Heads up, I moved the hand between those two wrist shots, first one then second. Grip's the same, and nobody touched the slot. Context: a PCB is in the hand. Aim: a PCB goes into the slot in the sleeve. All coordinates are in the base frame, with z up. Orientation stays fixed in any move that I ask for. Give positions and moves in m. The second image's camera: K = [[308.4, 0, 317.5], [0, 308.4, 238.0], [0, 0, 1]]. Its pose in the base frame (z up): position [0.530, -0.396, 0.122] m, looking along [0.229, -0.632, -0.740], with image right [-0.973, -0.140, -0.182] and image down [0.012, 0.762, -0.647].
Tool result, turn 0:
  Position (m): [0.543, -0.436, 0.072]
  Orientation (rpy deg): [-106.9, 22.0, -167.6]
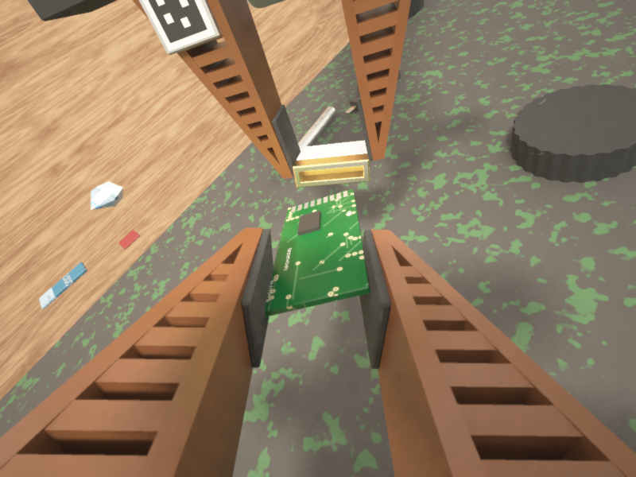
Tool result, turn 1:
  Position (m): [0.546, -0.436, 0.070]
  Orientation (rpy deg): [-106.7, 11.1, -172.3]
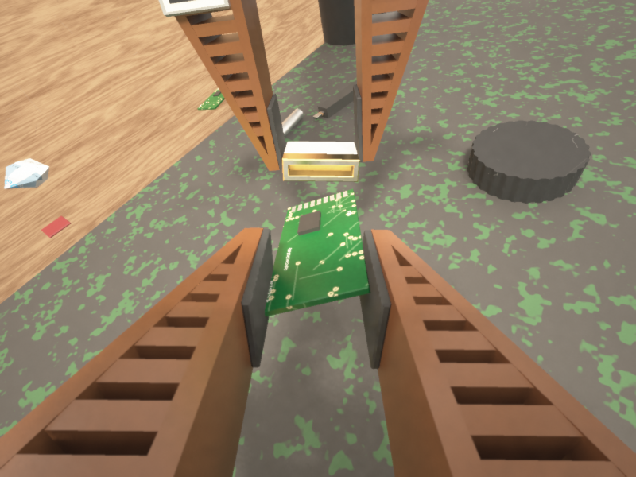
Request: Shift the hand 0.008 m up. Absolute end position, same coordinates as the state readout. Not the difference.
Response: [0.546, -0.436, 0.078]
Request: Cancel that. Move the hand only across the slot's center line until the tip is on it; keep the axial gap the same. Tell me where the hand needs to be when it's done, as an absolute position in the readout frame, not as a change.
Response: [0.546, -0.437, 0.072]
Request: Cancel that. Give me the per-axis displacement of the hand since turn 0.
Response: [0.003, 0.000, -0.002]
